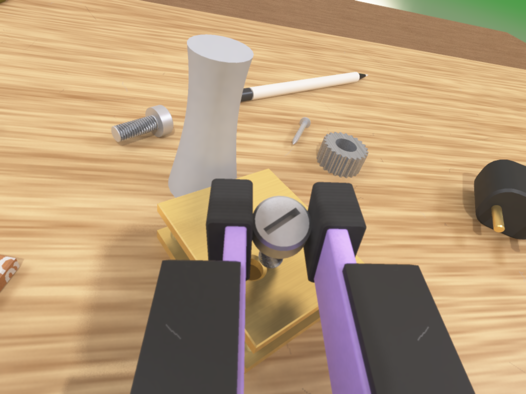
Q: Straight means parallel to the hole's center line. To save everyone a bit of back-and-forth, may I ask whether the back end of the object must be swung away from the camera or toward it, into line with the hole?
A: Away

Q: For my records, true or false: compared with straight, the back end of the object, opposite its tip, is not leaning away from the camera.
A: True

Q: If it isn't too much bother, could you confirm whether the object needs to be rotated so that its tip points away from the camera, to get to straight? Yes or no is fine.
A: No

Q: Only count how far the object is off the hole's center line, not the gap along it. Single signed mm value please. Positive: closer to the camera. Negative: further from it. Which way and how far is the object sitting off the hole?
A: -4.2

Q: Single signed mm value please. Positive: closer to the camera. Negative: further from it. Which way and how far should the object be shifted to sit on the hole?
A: 4.2

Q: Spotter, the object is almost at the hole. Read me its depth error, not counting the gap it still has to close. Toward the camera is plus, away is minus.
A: -4.2 mm

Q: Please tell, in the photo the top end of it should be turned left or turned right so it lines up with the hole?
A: right

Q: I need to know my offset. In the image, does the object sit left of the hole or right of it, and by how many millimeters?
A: Right of it, 4.8 mm

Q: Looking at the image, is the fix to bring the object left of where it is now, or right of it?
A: The fix is to bring it left.
